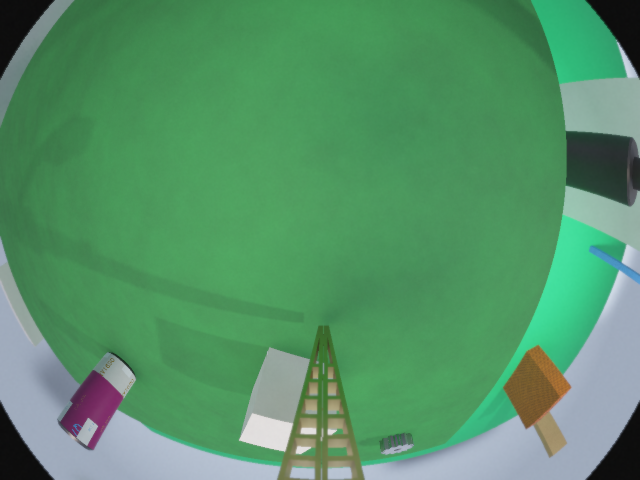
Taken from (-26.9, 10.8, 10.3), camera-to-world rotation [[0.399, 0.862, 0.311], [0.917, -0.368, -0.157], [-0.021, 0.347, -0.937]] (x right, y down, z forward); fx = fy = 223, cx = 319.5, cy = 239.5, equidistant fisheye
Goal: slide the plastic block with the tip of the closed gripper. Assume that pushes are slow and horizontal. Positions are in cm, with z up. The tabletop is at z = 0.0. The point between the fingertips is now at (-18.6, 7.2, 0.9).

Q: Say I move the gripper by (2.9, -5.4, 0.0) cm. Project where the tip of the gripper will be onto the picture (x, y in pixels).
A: (270, 373)

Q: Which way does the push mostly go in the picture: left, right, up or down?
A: left

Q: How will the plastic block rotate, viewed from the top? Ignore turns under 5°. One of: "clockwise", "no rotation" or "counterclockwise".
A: counterclockwise

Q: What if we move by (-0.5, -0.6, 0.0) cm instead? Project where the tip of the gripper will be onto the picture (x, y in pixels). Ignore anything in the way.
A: (311, 327)

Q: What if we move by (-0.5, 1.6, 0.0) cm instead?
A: (346, 315)

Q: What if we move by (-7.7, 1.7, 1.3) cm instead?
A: (285, 196)
